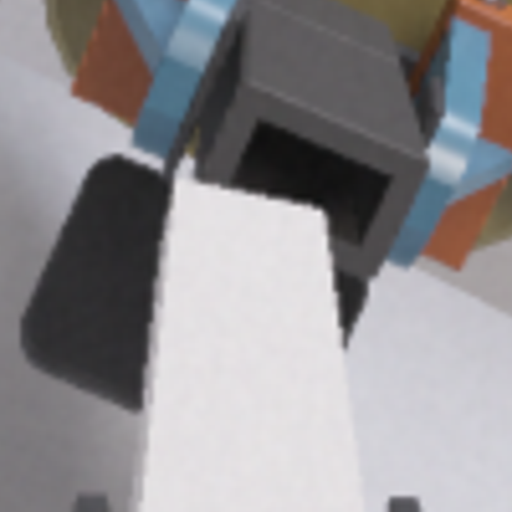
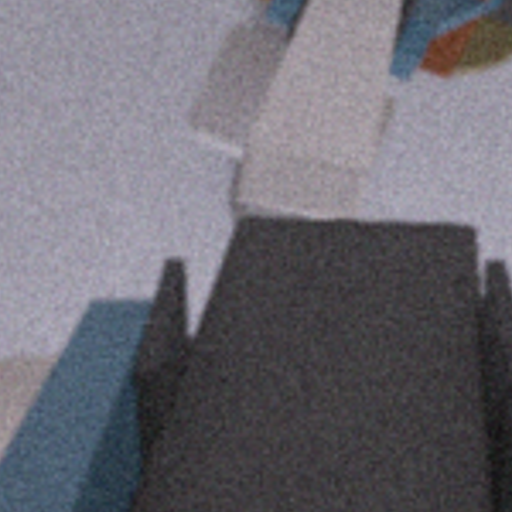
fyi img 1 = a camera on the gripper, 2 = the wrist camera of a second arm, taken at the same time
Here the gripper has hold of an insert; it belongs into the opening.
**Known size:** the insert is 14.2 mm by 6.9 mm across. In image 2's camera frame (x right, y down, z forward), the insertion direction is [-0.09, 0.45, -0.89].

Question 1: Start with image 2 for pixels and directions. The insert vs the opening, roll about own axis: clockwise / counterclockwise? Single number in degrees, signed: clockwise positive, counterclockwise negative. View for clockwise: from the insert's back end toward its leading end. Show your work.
Across its leading end, its midline runs from [245, 175] to [357, 199]
Matched to the opening, that would run from [245, 185] to [358, 189]
So it's rolled about 11° counterclockwise
Final answer: -11

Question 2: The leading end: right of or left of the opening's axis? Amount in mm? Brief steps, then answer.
Leading end at [301, 187], opening at [355, 291]
Gap along the axis ≈ 24.5 mm
Pushed straight in, it lands at [274, 284]
Its miss has a component of 79.8 px left
Scale that way ≈ 10.53 px/mm
Offset = 79.8 / 10.53 = 7.6 mm
Final answer: Left, 7.6 mm

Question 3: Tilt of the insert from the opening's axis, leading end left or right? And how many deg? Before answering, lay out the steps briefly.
Leading end at [301, 187]
50 mm back along its center line: [340, 60]
If it were straight, that would be at [336, 60]
The difference has a component of 3.9 px right
At about 6.74 px/mm, that's 3.9 / 6.74 = 0.6 mm
Its back end leans asin(0.6 / 50) = 1° that way, so its leading end points left
Final answer: Left, 1°

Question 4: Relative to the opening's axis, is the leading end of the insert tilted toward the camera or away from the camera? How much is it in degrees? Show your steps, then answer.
Leading end at [301, 187]
50 mm back along its center line: [340, 60]
If it were straight, that would be at [336, 60]
The difference has a component of 0.9 px toward the camera
At about 6.55 px/mm, that's 0.9 / 6.55 = 0.1 mm
Its back end leans asin(0.1 / 50) = 0° that way
Final answer: 0°
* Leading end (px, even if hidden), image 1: [241, 227]
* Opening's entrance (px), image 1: [309, 183]
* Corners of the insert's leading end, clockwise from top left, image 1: [181, 185], [314, 213], [300, 268], [169, 240]
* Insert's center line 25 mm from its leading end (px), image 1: [242, 318]
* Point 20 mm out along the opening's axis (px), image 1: [314, 240]
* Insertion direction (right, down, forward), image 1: [0.01, -0.44, 0.90]
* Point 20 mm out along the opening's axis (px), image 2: [367, 208]
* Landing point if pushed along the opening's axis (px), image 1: [243, 158]
